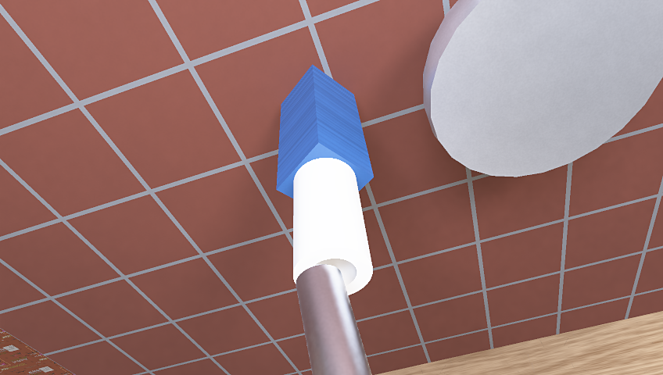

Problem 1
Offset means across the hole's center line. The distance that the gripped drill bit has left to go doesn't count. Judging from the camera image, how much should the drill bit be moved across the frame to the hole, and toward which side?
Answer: 4 mm toward the right
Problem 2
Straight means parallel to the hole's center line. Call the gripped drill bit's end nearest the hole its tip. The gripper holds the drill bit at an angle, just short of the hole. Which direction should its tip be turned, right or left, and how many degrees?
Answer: Right, 8 degrees
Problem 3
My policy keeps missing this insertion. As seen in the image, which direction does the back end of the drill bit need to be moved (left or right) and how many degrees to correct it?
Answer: Left, 8 degrees
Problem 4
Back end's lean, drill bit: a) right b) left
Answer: a
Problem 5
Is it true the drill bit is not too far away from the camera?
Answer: Yes
